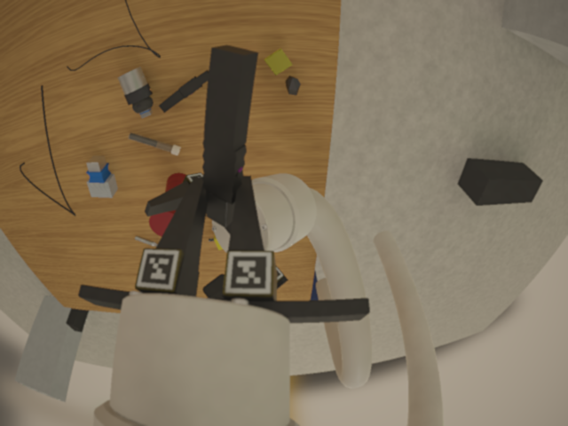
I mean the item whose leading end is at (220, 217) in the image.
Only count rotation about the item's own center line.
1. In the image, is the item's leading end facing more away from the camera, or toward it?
Away
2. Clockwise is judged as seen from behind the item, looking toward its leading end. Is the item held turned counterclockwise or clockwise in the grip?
Clockwise
